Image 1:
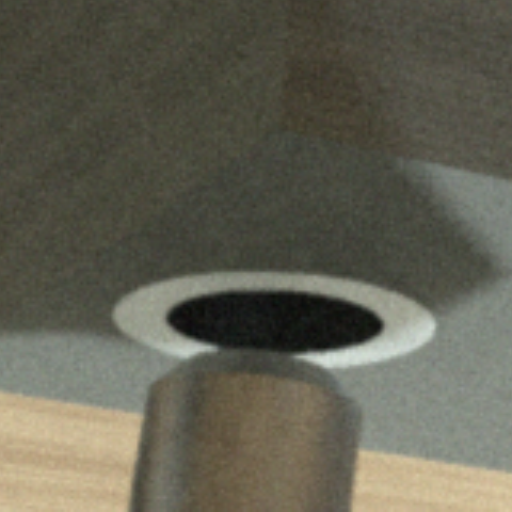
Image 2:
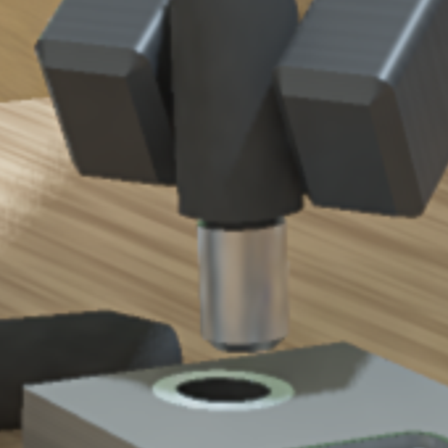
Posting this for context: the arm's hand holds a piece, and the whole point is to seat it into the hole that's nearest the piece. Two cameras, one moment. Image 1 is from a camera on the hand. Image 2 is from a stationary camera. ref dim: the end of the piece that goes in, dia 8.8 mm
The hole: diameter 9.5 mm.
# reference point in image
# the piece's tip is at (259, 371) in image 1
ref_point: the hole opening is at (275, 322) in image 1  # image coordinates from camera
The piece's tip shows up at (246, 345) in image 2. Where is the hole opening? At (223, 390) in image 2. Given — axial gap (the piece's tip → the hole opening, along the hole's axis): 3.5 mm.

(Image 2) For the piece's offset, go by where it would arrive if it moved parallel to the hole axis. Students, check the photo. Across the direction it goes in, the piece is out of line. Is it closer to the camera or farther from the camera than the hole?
Farther
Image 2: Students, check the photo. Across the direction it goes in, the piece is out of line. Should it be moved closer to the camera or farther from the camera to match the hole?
Closer
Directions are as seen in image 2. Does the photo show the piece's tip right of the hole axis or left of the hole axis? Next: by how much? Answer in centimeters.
Right, 0.21 cm
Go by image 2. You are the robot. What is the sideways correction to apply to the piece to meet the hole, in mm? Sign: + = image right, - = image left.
-2.1 mm
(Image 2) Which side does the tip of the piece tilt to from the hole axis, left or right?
Right
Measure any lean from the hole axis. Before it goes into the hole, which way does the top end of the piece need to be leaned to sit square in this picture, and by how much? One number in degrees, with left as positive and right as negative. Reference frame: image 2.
-3°
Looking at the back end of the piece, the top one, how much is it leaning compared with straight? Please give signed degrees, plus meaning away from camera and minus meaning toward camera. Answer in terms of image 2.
+2°
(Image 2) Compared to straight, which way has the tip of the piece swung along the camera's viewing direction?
Toward the camera
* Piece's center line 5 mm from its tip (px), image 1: (242, 495)
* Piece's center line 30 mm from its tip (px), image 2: (235, 49)
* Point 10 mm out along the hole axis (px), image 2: (225, 293)
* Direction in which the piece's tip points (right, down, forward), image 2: [0.07, 0.96, 0.25]
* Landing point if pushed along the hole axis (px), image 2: (245, 379)
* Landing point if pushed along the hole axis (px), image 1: (265, 288)
